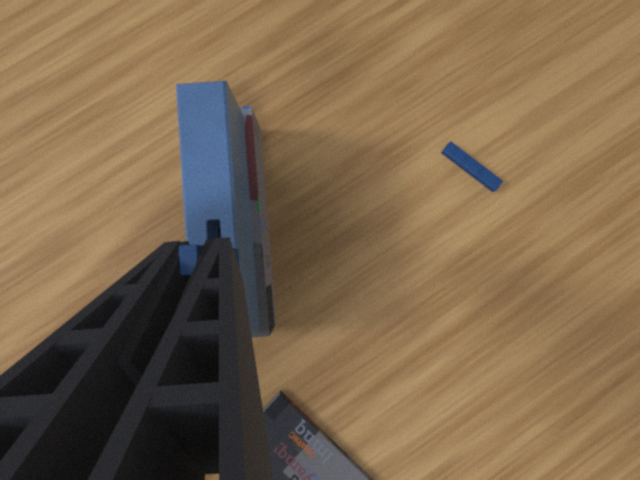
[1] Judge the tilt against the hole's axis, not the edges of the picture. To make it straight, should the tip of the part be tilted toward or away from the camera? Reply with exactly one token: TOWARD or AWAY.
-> AWAY

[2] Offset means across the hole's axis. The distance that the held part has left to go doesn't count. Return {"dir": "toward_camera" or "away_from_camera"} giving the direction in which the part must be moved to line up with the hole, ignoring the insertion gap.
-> {"dir": "away_from_camera"}

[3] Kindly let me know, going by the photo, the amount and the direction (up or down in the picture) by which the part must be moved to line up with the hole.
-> Up, 9.5 mm

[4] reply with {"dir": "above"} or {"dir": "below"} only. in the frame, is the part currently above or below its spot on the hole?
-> {"dir": "below"}
